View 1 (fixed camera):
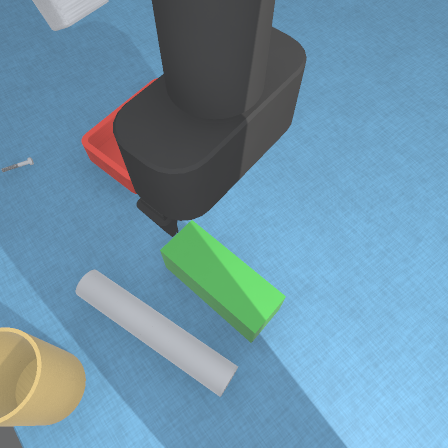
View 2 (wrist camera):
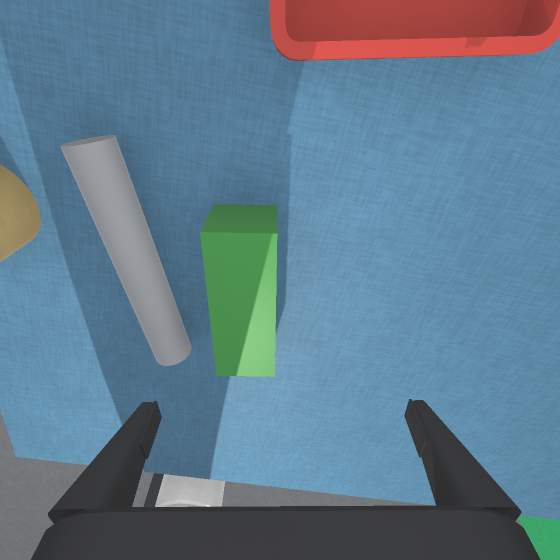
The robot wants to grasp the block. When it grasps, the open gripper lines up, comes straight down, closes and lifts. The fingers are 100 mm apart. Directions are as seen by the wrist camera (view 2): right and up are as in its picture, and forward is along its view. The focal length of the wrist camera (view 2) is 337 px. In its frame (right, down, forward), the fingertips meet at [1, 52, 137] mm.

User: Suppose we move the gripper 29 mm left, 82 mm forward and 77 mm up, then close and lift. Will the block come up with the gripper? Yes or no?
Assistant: Yes

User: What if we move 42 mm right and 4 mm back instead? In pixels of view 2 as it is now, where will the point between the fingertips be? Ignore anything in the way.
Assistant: [388, 411]

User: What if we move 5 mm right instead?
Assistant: [295, 408]
